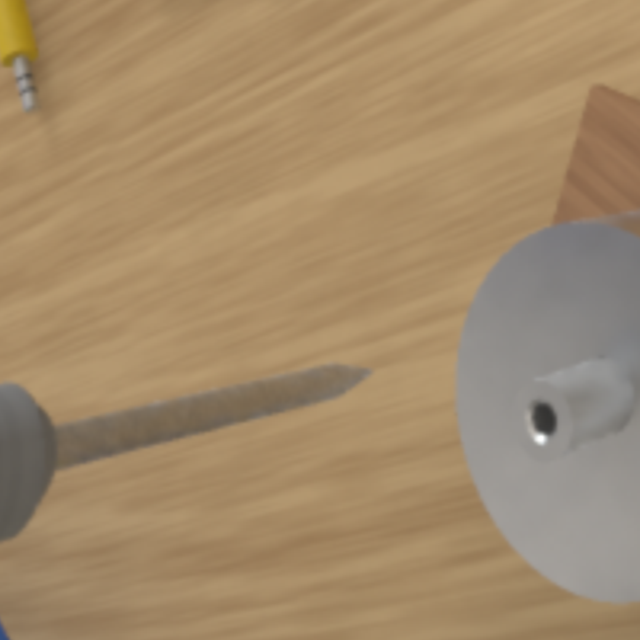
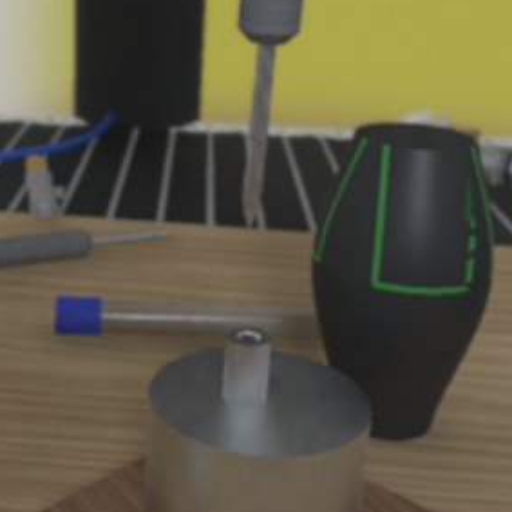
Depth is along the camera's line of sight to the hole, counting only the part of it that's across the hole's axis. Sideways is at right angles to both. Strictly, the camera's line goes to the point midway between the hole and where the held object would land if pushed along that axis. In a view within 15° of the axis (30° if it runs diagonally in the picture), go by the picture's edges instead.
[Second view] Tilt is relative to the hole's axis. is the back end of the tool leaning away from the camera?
no
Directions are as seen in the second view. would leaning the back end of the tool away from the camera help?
yes
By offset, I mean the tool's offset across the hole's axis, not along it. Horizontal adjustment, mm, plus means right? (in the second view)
1 mm
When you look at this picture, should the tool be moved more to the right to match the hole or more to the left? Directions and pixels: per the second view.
right
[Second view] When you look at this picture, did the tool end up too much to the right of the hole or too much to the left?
left
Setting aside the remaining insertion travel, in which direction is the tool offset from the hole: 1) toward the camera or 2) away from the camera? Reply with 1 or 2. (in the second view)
1
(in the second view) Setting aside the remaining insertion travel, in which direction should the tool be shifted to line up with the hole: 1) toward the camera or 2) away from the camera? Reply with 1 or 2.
2
